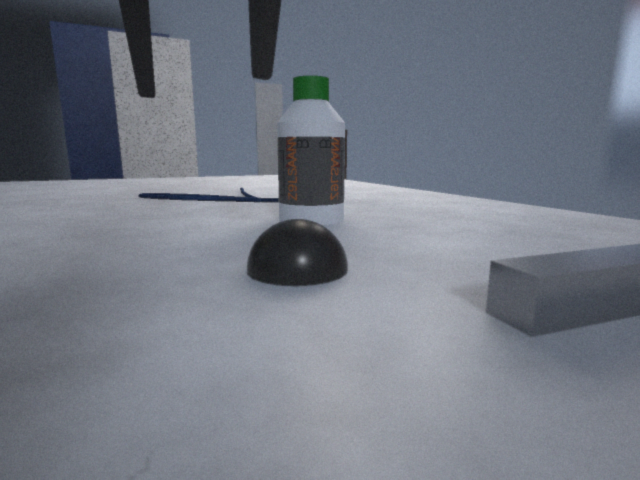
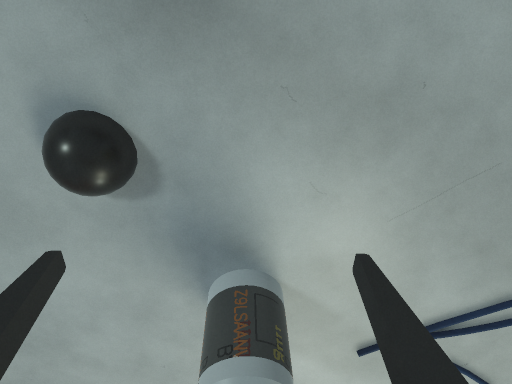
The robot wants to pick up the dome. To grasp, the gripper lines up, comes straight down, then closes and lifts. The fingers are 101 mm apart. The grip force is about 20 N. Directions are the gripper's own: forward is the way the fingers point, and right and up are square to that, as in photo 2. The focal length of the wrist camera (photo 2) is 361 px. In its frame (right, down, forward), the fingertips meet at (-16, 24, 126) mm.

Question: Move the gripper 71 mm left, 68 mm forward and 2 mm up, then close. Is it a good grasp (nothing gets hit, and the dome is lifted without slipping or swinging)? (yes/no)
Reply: no

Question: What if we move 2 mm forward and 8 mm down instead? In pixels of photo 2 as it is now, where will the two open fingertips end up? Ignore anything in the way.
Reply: (71, 273) and (348, 275)

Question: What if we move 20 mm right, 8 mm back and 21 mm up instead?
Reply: (102, 223) and (436, 227)

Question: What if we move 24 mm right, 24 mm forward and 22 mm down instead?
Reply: (155, 261) and (384, 263)

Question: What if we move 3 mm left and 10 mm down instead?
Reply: (60, 279) and (340, 281)
